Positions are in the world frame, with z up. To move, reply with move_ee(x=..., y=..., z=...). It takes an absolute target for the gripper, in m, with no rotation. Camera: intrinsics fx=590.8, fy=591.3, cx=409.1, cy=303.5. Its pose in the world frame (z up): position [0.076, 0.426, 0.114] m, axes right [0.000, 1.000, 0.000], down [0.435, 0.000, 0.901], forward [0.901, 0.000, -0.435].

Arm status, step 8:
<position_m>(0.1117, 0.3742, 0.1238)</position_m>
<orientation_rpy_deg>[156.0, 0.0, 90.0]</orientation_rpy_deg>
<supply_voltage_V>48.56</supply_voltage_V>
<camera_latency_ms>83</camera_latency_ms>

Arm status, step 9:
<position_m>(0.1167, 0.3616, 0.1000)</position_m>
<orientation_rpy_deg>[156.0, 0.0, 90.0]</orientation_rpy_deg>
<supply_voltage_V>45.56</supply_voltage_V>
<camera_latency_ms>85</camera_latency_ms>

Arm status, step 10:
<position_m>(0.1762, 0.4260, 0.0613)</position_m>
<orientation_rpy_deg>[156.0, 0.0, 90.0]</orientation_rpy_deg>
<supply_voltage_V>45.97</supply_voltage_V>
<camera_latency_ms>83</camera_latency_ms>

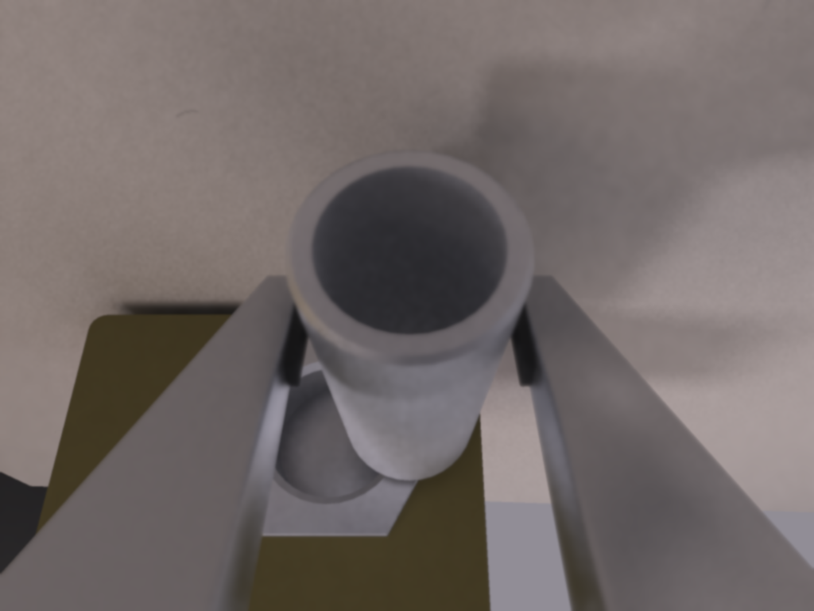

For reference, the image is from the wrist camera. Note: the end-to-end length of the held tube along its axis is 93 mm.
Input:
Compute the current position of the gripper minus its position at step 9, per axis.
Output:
(0.0595, 0.0644, -0.0387)

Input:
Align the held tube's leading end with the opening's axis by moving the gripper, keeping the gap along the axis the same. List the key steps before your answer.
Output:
Now at (0.1762, 0.4260, 0.0613)
Move by (0.0000, -0.0227, 0.0029)
x: 0.1762 + 0.0000 = 0.1762
y: 0.4260 - 0.0227 = 0.4033
z: 0.0613 + 0.0029 = 0.0642
Answer: move_ee(x=0.1762, y=0.4033, z=0.0642)
